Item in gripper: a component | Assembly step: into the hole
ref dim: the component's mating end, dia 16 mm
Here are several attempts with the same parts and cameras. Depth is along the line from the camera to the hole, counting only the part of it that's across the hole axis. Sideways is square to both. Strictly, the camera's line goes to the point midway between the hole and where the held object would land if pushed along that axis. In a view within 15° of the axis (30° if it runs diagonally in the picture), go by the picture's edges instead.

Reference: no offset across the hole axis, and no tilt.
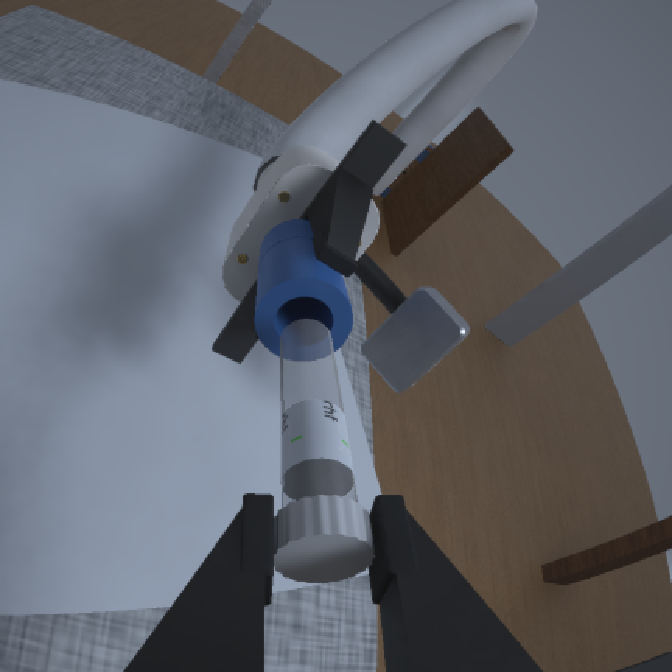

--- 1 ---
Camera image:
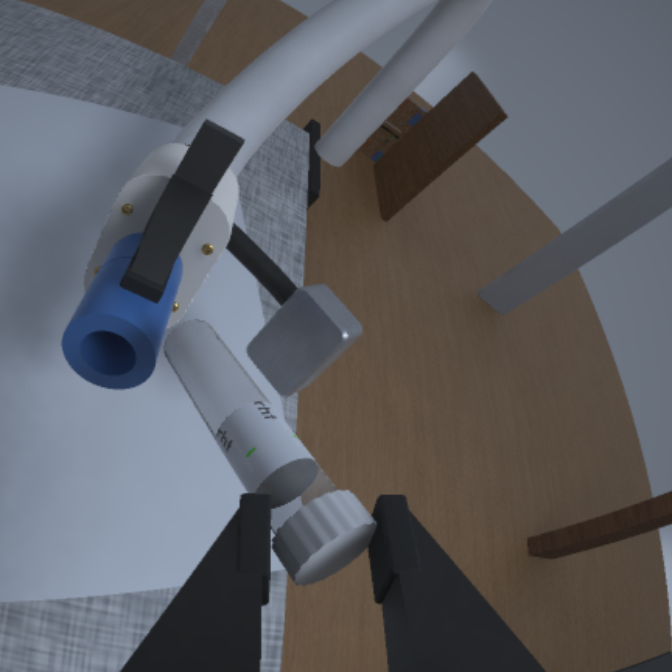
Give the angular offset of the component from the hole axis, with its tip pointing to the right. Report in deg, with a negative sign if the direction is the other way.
-27
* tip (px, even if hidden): (188, 341)
